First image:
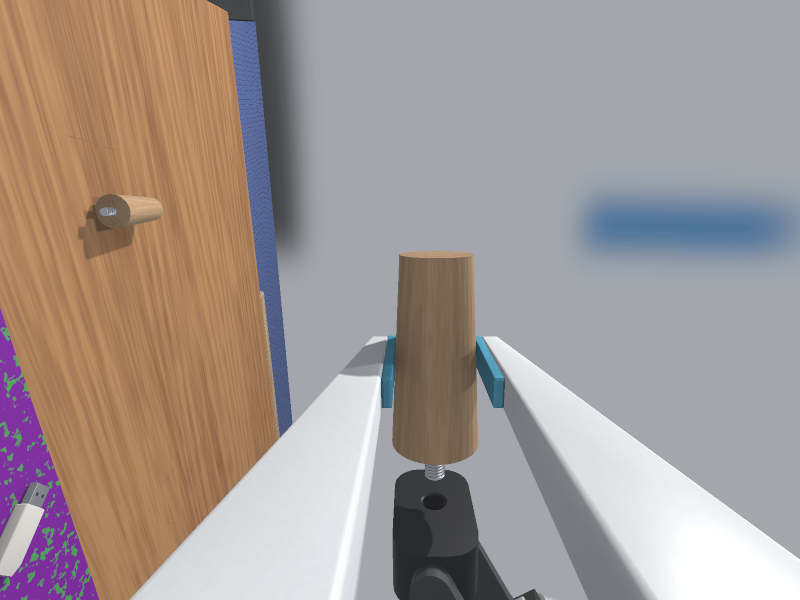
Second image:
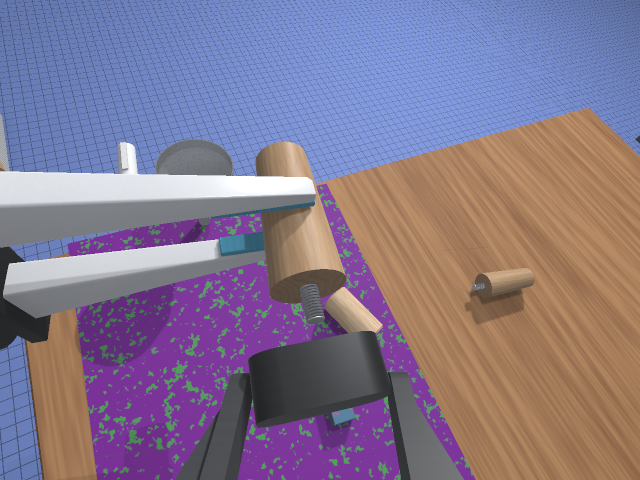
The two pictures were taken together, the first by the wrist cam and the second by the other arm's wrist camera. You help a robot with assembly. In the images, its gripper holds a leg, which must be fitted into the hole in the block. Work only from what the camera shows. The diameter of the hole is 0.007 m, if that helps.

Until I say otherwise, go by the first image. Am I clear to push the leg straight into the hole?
Yes. It's lined up and straight, so guide it straight in.
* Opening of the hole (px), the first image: (433, 501)
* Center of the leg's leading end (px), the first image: (434, 474)
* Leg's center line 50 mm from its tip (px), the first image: (435, 308)
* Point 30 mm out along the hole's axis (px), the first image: (435, 407)
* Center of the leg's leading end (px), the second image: (315, 320)
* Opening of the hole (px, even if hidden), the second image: (320, 349)
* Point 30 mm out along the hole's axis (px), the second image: (300, 258)
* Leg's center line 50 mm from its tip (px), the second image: (287, 190)
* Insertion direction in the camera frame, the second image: [0.22, 0.84, -0.49]
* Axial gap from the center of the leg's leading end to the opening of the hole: 8 mm
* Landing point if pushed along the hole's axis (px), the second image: (322, 348)
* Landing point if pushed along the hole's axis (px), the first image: (434, 500)
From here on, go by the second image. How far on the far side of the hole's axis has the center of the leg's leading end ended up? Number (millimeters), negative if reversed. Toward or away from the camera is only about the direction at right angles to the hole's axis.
0
